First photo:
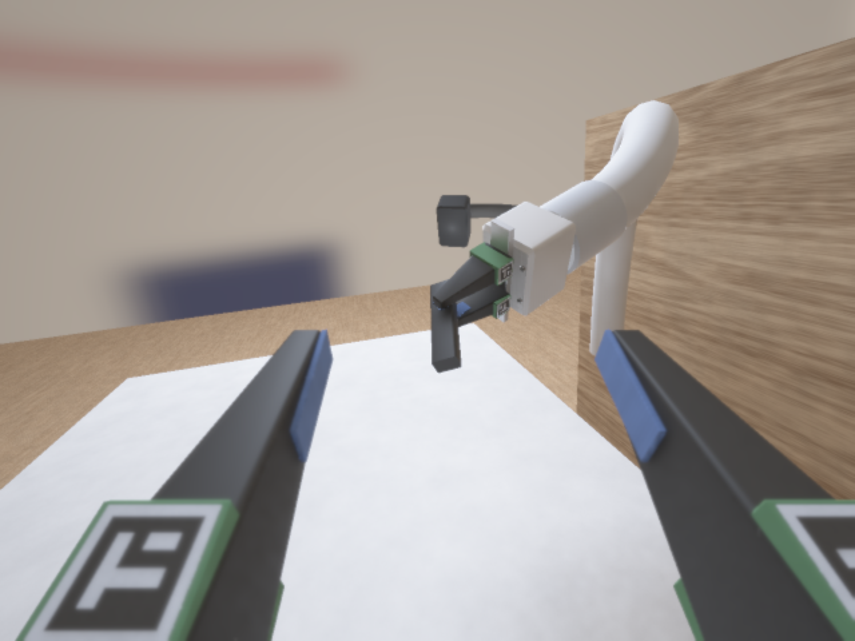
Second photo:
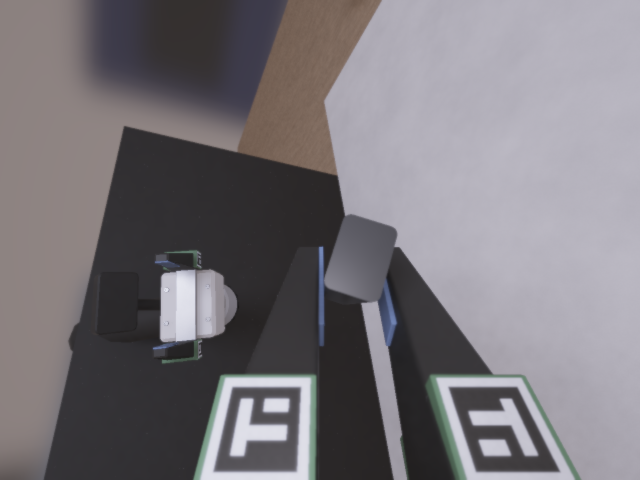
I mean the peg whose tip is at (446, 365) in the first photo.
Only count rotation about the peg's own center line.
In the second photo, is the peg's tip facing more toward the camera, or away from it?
away
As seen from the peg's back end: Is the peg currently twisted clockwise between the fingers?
yes
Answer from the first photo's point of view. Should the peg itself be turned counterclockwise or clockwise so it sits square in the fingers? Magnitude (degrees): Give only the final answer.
18° clockwise
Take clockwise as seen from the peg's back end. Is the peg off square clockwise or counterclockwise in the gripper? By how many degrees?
18° clockwise
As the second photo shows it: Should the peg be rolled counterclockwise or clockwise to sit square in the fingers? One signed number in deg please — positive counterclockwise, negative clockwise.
18
